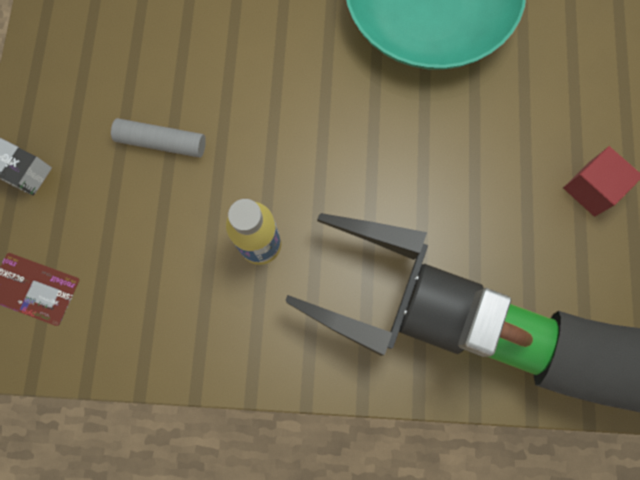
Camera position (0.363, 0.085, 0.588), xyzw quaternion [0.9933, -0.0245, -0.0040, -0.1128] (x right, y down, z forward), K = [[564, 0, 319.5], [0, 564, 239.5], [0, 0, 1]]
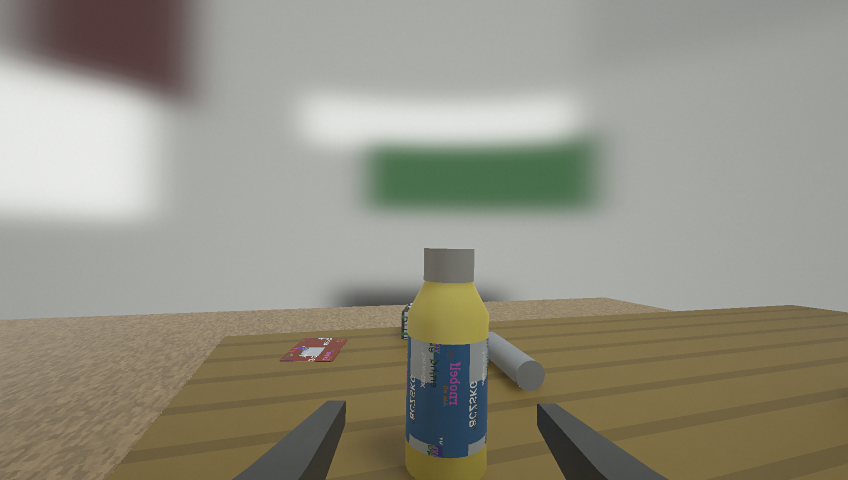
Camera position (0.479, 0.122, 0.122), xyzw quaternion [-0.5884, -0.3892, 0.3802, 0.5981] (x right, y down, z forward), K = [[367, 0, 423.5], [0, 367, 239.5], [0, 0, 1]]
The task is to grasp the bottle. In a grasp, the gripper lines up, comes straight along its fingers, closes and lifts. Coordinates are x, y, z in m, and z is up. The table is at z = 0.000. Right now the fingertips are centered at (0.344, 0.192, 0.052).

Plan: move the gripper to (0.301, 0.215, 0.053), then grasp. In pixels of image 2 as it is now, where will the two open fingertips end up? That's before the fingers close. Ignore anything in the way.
(371, 368) and (515, 370)

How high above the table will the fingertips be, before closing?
0.053 m

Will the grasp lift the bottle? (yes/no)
yes

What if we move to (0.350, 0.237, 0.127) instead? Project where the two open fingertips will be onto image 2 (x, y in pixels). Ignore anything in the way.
(452, 232) and (627, 235)

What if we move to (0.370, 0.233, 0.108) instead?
(466, 277) and (666, 280)

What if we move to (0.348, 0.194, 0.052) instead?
(352, 414) and (546, 417)

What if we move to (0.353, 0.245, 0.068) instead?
(469, 362) and (644, 365)

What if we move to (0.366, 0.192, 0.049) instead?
(358, 444) and (578, 447)

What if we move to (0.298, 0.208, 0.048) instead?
(357, 376) and (502, 379)

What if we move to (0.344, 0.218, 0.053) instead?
(405, 398) and (583, 400)

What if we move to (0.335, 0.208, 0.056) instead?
(377, 387) and (551, 390)
